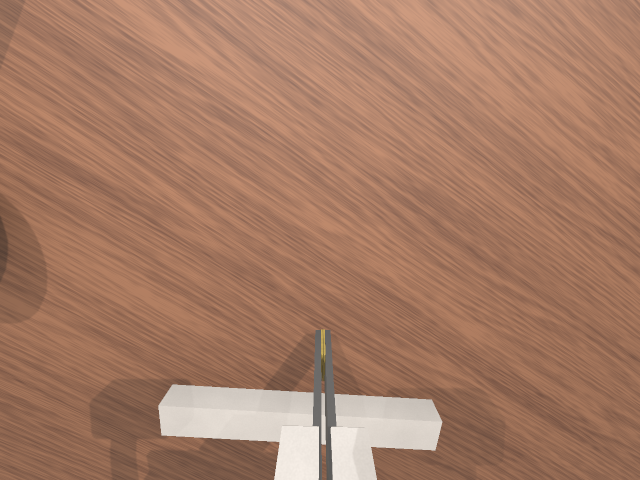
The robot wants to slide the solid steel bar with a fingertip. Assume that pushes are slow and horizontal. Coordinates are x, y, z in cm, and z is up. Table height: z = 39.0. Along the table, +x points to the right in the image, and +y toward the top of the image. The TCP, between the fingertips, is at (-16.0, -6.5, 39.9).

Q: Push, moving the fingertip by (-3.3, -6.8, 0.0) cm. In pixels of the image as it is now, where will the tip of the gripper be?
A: (271, 430)

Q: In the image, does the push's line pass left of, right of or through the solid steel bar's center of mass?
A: Left of it

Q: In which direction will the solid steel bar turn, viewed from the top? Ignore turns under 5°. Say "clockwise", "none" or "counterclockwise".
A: counterclockwise

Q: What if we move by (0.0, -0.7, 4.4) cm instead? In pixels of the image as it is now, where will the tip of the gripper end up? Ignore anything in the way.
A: (323, 418)
